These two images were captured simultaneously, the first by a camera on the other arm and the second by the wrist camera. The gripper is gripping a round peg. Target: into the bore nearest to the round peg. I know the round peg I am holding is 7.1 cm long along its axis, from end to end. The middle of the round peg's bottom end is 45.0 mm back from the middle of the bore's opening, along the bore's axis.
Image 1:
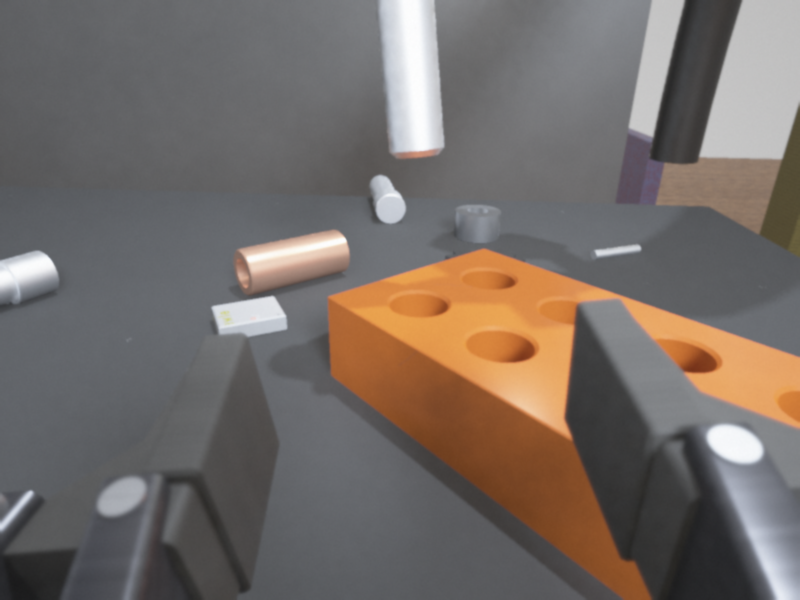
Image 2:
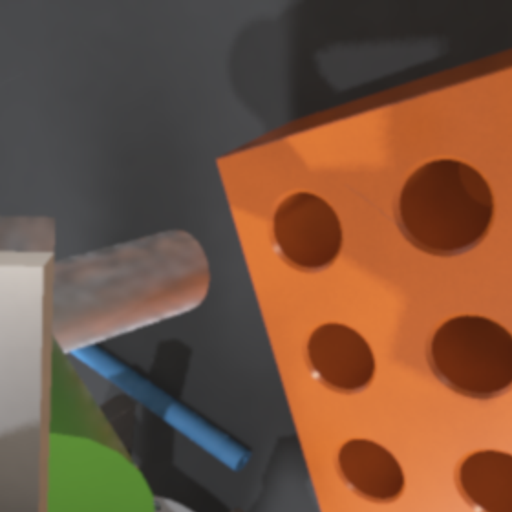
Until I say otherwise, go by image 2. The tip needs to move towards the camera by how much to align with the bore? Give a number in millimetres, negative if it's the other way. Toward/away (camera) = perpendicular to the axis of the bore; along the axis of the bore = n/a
-7.5

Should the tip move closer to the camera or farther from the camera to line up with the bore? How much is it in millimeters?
7.5 mm farther

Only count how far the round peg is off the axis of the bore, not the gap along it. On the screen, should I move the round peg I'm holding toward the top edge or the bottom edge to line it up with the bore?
bottom

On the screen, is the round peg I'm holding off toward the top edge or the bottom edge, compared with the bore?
top

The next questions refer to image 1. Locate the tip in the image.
(417, 156)

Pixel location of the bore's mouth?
(419, 302)

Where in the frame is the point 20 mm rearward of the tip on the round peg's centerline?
(411, 86)

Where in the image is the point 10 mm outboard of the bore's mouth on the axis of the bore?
(419, 274)

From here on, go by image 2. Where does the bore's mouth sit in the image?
(303, 232)

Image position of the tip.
(185, 268)

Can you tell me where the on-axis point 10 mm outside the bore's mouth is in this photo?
(278, 247)

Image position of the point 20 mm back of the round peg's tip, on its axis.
(113, 290)

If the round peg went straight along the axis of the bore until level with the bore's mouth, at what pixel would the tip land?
(313, 194)

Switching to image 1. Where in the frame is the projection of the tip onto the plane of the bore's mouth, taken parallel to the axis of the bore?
(413, 290)
